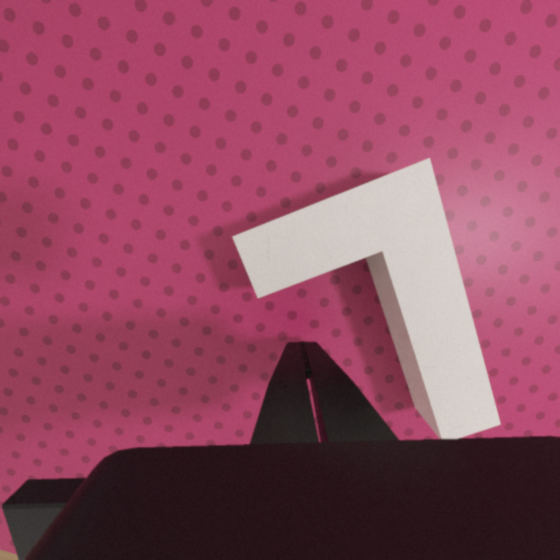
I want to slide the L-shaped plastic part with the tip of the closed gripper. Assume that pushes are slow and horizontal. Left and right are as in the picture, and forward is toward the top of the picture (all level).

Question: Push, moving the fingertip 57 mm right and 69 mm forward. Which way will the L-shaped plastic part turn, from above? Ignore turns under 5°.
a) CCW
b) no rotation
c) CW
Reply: c

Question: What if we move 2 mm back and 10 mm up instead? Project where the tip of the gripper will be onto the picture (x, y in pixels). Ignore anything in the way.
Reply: (303, 356)
